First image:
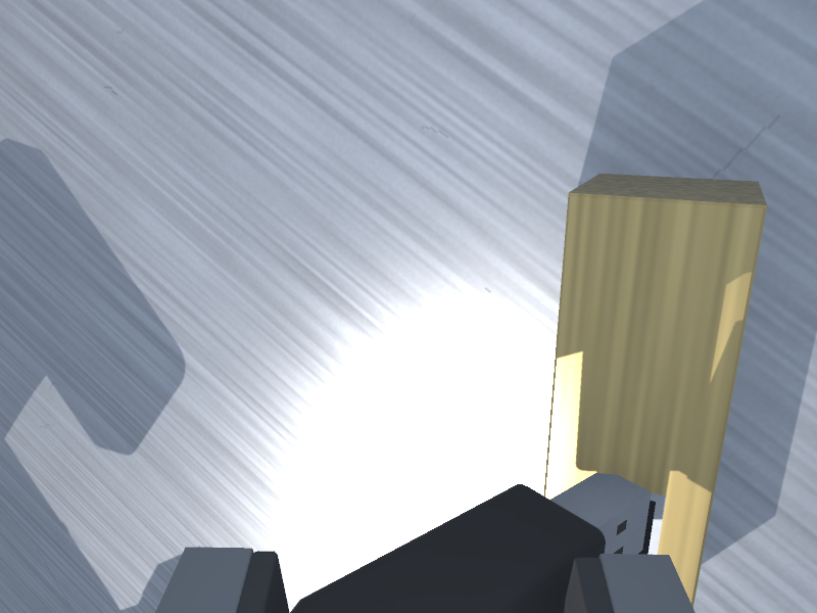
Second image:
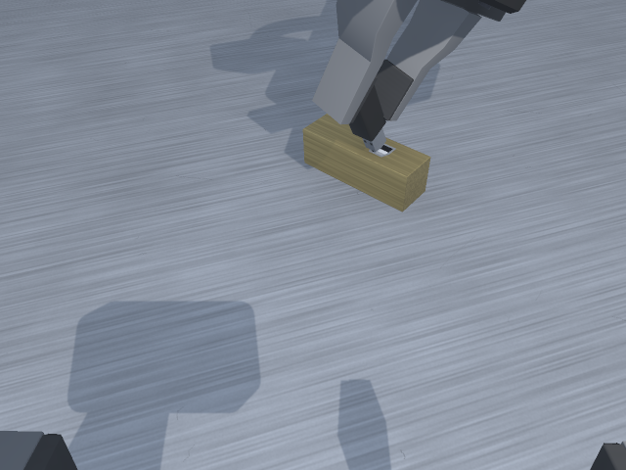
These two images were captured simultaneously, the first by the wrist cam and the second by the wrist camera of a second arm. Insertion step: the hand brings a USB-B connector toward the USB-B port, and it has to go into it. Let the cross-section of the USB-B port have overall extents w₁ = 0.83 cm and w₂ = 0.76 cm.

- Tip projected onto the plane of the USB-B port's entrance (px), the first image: [622, 498]
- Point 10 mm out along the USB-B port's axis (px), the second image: [382, 130]
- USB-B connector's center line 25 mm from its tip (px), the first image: [471, 603]
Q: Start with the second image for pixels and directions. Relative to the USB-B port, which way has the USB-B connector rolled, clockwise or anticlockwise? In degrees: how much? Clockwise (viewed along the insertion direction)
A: 0°
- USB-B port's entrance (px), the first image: [619, 521]
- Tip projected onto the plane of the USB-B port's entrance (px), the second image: [375, 146]
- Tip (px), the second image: [375, 143]
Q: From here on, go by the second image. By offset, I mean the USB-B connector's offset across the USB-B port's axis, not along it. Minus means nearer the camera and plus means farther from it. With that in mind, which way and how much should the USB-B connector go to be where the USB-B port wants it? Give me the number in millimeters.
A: -1.9 mm
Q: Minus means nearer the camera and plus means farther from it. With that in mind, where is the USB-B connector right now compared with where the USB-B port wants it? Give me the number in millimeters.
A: +1.9 mm
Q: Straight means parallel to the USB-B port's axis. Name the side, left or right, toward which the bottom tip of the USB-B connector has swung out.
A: right
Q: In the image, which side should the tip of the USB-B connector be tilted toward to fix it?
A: Left
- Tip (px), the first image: [620, 505]
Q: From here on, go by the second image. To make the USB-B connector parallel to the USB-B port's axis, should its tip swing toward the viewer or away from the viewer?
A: Toward
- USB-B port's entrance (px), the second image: [381, 149]
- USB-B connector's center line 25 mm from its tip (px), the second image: [362, 109]
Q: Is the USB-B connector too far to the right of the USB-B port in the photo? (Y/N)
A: N
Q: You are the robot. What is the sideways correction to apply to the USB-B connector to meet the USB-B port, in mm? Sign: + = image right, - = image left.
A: +2.9 mm
